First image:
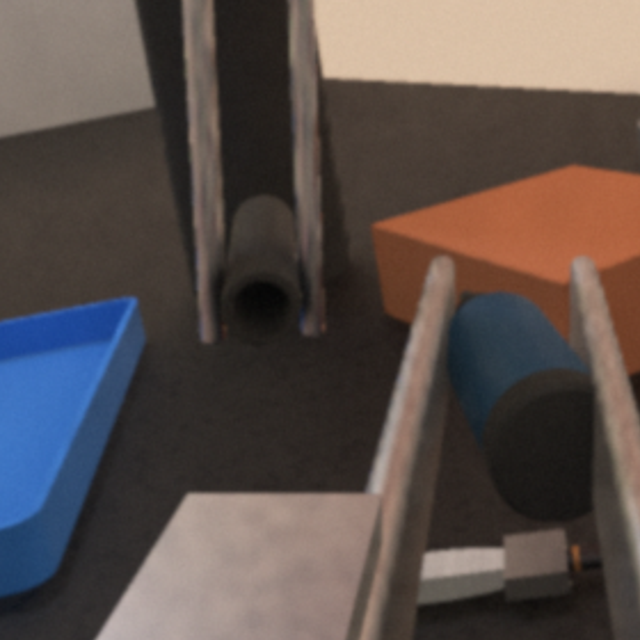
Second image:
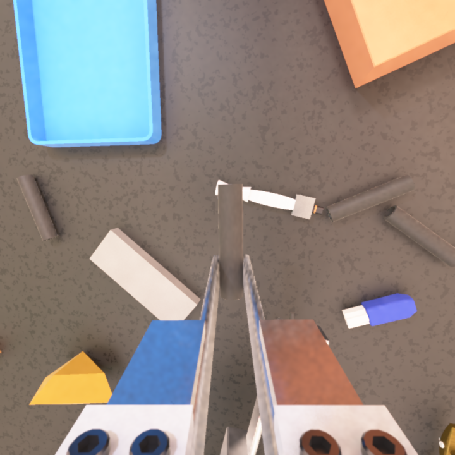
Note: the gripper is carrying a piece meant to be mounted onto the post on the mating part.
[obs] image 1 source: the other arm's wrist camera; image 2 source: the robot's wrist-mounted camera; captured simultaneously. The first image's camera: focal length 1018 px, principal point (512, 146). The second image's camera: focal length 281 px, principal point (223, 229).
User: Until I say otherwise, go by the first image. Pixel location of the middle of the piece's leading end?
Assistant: (261, 309)

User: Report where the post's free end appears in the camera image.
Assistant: (466, 297)

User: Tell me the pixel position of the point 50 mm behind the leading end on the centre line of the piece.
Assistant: (263, 230)

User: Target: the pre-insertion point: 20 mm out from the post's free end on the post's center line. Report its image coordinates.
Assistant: (445, 261)

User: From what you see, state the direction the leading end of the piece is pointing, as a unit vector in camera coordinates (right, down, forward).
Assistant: [0.23, 0.16, -0.96]

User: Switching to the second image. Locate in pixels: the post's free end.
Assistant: (292, 312)

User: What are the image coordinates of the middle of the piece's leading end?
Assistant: (231, 295)

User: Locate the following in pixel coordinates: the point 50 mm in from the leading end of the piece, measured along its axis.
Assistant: (230, 196)

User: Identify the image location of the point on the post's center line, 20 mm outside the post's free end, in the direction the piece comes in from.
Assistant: (293, 274)

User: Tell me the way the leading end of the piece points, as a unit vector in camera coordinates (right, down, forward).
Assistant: [0.02, 0.99, 0.16]

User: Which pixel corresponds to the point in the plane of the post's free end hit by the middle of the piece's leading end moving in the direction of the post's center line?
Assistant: (231, 311)

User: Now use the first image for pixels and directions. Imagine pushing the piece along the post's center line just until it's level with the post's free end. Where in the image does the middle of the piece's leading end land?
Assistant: (260, 327)

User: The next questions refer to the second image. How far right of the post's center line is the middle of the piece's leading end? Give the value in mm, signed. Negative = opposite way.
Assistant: -30.3

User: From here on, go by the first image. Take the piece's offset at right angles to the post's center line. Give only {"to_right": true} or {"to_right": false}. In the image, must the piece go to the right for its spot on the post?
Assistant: {"to_right": true}

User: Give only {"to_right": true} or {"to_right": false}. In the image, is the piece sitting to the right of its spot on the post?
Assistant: {"to_right": false}

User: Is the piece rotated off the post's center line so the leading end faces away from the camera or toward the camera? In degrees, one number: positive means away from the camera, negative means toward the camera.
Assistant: 0.0

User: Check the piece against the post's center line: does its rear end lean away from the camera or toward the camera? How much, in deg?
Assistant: 0.0 degrees

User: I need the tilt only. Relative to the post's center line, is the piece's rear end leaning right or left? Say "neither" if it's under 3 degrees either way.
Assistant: neither
